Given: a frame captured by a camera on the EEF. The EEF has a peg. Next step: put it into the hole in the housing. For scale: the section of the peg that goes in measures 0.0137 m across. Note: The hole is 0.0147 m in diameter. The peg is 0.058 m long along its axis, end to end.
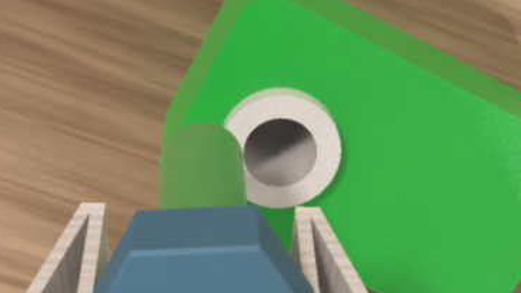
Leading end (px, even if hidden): (203, 158)
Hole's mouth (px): (280, 153)
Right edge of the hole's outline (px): (317, 149)
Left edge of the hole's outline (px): (243, 156)
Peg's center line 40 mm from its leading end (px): (201, 271)
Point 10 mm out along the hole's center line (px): (283, 173)
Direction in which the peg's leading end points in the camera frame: [0.02, -0.42, 0.91]
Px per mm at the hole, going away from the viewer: 4.7
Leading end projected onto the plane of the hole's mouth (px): (203, 109)
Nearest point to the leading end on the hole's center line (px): (289, 206)
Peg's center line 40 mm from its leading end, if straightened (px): (201, 271)
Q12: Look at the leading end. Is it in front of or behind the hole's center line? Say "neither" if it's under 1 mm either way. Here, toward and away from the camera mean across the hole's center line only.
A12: In front
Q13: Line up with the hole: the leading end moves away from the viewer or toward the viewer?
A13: Away
